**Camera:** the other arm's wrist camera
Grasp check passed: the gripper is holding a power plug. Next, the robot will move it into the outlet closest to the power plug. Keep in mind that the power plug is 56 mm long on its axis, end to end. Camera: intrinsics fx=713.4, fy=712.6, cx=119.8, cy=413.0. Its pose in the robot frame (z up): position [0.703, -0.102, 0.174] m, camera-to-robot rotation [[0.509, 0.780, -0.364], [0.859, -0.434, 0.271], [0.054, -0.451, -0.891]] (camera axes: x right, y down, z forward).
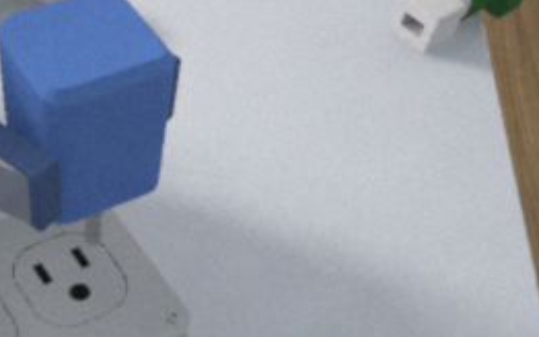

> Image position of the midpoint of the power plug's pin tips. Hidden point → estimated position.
(83, 224)

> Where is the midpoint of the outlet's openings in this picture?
(69, 277)

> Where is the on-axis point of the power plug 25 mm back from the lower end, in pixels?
(84, 153)

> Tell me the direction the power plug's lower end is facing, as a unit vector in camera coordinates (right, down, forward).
[-0.05, 0.45, 0.89]

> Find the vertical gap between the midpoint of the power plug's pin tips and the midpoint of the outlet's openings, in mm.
20.1

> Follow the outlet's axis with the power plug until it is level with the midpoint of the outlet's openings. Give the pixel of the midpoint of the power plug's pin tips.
(82, 271)

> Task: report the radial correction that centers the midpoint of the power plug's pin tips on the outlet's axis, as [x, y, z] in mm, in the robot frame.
[0.4, -4.6, 0.0]

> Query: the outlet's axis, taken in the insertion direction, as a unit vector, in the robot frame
[0.00, 0.00, -1.00]

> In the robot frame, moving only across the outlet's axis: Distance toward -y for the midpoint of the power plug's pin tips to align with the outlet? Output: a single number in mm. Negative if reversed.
4.6

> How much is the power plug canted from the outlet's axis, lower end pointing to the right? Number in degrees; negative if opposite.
0

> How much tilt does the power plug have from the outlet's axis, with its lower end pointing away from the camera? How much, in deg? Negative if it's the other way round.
0

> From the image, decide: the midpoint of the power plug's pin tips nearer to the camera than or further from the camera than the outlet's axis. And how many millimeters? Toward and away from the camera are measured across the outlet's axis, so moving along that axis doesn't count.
2.6 mm further

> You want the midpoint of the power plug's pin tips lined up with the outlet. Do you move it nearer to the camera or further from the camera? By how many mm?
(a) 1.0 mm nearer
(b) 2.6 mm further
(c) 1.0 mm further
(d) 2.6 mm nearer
d

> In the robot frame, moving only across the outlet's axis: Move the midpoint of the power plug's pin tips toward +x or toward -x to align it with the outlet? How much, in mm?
0.4 mm +x
